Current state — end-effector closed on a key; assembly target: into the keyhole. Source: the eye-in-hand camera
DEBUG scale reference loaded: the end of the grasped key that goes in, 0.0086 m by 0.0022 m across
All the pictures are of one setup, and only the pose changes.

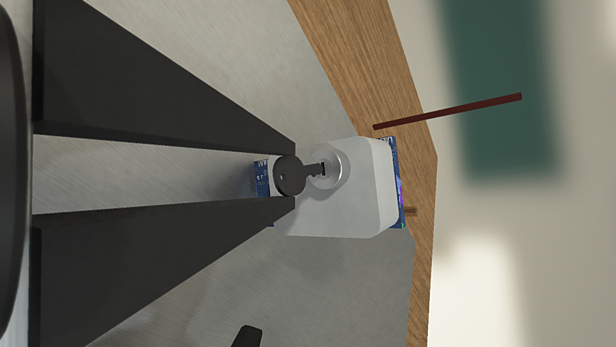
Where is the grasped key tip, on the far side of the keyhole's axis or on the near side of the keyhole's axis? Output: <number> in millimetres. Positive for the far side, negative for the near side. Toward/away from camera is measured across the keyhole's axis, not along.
0
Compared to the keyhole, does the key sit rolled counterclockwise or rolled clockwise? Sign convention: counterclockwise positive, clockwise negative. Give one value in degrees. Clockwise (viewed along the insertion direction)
1
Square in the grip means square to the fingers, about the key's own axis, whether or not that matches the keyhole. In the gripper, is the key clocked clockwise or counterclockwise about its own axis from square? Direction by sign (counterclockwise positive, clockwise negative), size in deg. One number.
7
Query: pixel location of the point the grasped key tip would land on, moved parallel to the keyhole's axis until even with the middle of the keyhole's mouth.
(323, 168)

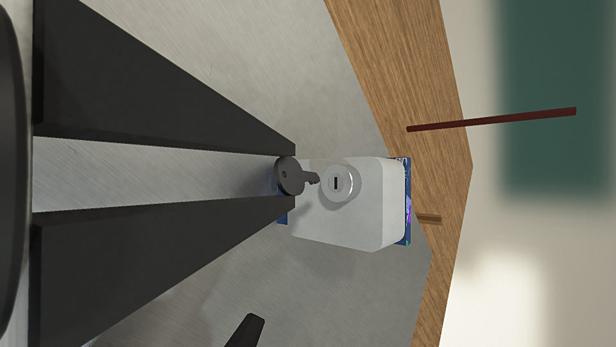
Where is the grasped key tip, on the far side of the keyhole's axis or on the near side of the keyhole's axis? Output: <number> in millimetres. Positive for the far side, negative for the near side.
0
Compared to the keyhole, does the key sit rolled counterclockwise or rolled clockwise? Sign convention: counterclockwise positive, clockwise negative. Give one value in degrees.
16
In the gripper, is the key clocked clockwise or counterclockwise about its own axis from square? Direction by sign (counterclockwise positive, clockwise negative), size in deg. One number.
16
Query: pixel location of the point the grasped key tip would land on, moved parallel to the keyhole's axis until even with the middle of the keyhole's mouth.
(335, 179)

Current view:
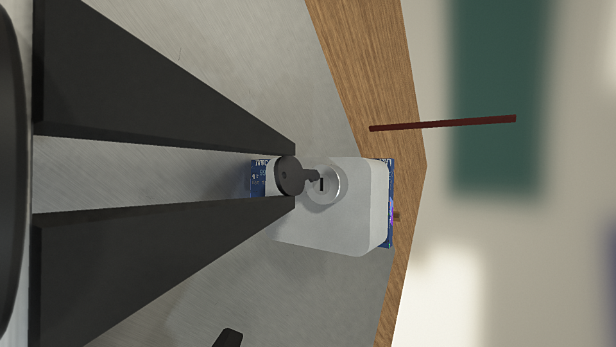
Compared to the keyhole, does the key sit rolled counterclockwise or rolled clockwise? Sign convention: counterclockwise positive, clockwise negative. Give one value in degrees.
12
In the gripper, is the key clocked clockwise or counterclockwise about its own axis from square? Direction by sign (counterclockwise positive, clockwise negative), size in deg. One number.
11
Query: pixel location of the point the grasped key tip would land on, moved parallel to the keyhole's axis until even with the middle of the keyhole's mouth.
(321, 176)

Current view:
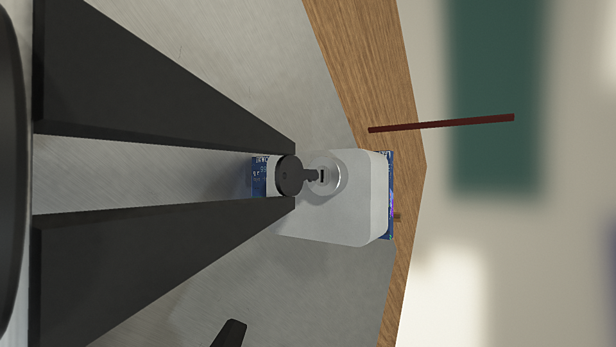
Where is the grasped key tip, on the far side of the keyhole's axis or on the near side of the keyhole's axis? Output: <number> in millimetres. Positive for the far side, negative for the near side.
0
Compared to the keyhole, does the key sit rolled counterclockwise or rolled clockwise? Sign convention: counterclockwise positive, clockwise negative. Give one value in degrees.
0
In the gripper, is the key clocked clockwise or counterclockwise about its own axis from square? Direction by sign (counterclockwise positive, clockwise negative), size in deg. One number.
0
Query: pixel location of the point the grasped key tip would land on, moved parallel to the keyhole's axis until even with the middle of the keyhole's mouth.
(322, 176)
